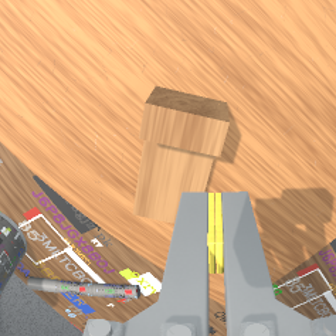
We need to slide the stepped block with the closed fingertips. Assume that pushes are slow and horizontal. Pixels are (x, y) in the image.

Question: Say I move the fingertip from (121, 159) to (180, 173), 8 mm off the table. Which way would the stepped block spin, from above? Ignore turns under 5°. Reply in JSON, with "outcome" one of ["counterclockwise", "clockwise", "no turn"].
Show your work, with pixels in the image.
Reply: In the image, it goes mostly right.
The center of mass is at (179, 147).
The push's line passes below the center of mass.
Pushing right, below the center of mass, turns it counterclockwise.
Answer: {"outcome": "counterclockwise"}
